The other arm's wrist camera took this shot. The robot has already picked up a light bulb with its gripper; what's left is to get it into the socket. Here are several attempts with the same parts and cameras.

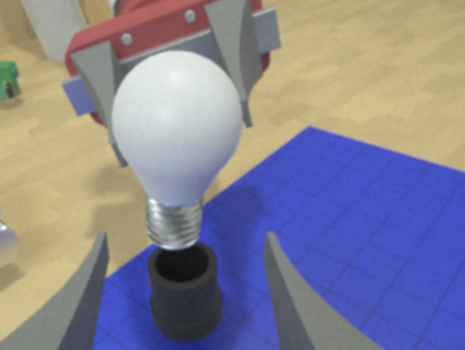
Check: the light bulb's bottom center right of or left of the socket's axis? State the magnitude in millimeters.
left, 2.7 mm

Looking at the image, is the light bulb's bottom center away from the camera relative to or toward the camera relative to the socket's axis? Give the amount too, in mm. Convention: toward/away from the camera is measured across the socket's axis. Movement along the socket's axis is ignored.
away, 4.9 mm

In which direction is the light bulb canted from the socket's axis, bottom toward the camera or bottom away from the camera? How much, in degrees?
0°
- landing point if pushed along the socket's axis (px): (175, 255)
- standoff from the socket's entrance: 15.2 mm

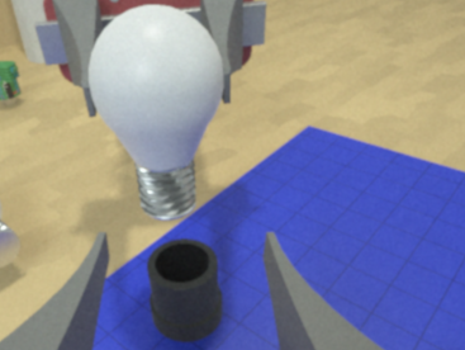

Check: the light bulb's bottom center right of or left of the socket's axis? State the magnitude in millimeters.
left, 3.2 mm

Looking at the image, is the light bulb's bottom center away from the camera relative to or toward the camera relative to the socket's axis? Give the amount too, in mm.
away, 9.0 mm

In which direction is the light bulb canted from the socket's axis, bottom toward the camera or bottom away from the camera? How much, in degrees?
toward, 2°
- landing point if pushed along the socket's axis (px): (174, 250)
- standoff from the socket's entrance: 29.0 mm

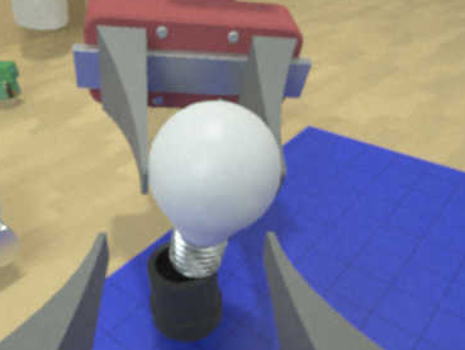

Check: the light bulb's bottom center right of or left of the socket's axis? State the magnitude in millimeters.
right, 6.8 mm

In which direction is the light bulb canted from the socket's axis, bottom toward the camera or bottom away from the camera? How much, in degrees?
away, 10°
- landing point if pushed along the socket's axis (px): (196, 261)
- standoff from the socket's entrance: 2.9 mm

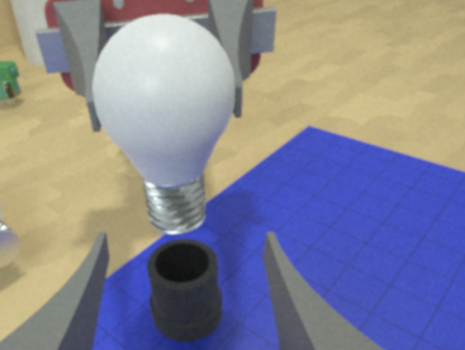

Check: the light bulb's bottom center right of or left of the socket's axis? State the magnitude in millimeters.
0.0 mm

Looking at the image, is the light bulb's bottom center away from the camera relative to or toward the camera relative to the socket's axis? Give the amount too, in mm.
0.0 mm

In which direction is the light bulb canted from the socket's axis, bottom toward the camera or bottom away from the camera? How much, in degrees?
0°
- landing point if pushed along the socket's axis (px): (182, 262)
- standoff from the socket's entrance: 28.4 mm

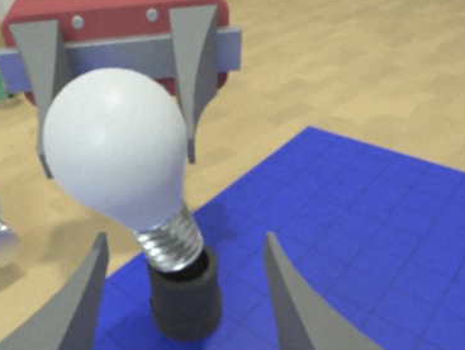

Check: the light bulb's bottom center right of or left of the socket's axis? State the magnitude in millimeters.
left, 1.8 mm

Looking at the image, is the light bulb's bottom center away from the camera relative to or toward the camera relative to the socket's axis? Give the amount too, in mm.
toward, 11.2 mm
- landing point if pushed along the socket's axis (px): (180, 279)
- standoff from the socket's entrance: 18.7 mm

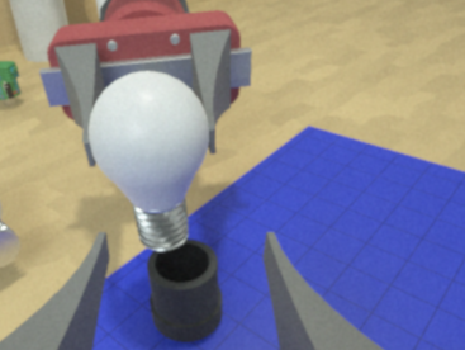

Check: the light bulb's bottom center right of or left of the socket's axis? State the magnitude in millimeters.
left, 7.4 mm

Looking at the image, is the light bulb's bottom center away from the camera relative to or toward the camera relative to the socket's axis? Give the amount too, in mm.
away, 15.4 mm

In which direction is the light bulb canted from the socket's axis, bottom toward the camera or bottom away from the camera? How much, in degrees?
0°
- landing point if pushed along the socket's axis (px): (165, 242)
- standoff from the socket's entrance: 5.1 mm
